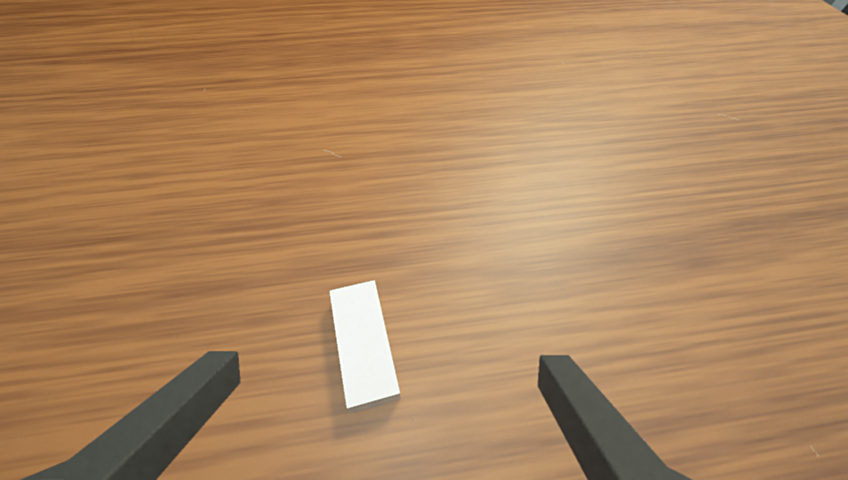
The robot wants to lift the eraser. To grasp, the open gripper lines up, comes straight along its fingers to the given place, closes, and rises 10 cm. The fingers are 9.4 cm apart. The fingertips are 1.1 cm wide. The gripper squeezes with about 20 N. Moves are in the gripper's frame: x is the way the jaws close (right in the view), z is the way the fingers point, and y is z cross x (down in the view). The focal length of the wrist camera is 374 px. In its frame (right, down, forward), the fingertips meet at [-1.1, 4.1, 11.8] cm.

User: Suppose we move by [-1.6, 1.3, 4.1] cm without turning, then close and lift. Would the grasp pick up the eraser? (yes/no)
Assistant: yes

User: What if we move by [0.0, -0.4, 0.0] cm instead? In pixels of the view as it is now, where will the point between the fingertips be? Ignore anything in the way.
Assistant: [389, 357]

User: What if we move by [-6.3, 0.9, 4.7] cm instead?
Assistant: [257, 331]

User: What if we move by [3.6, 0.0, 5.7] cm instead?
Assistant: [478, 306]
